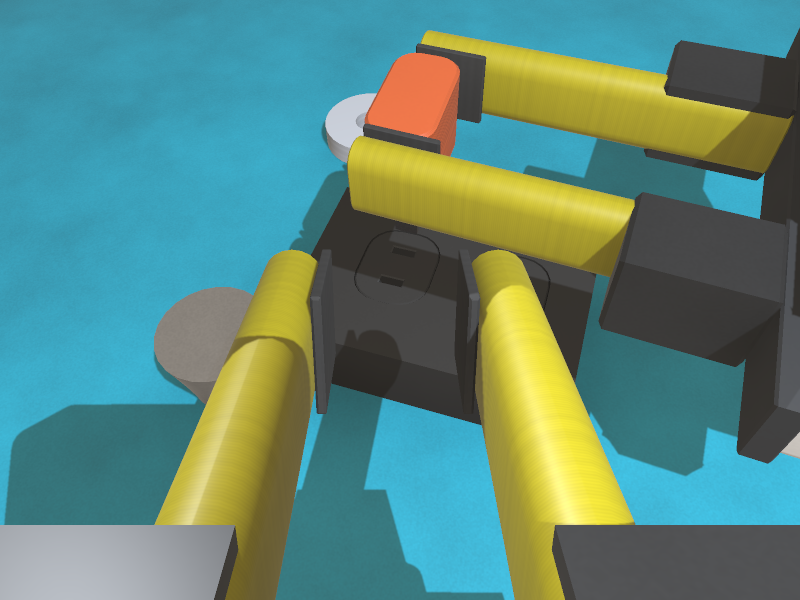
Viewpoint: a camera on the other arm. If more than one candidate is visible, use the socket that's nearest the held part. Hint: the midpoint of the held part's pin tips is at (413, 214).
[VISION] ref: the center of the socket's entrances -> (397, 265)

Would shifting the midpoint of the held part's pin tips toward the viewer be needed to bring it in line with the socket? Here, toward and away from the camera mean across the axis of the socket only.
no
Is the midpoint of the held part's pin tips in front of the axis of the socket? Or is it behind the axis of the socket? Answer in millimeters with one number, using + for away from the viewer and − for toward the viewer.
-2.7
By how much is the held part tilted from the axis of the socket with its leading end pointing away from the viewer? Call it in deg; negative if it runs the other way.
2
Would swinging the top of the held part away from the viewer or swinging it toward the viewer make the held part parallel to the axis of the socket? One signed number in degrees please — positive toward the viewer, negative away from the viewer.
-2
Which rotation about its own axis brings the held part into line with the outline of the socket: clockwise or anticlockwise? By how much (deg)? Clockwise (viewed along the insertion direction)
0 degrees
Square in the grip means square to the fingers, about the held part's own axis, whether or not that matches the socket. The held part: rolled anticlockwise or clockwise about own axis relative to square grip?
anticlockwise
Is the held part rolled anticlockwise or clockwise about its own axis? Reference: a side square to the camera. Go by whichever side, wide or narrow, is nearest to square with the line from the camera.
clockwise
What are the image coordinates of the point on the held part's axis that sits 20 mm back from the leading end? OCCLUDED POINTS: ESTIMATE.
(413, 162)
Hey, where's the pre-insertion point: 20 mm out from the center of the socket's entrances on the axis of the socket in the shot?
(395, 222)
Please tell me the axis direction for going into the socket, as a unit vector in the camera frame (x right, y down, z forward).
[0.03, 0.62, 0.79]
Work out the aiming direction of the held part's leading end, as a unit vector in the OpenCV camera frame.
[0.02, 0.59, 0.81]
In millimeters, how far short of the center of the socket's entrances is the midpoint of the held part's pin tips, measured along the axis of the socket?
25.8 mm
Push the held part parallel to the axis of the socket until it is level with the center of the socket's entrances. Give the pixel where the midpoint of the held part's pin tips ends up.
(414, 271)
